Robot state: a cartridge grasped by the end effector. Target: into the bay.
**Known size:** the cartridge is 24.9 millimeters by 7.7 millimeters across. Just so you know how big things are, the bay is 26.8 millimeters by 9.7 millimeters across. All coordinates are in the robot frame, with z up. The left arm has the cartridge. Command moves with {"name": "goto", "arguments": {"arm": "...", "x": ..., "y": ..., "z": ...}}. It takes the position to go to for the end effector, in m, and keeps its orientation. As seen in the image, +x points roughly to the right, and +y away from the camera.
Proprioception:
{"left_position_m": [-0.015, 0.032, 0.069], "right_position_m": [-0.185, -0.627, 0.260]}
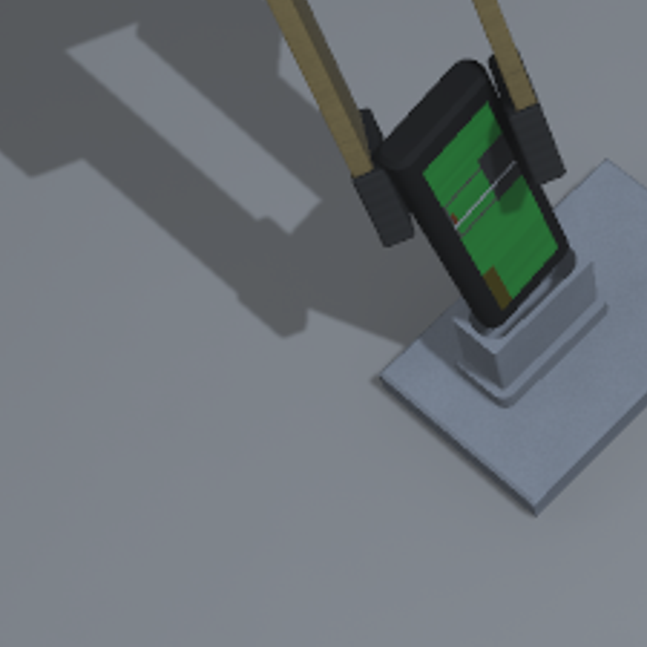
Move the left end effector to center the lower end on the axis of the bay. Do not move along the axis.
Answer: {"name": "goto", "arguments": {"arm": "left", "x": -0.015, "y": 0.031, "z": 0.069}}
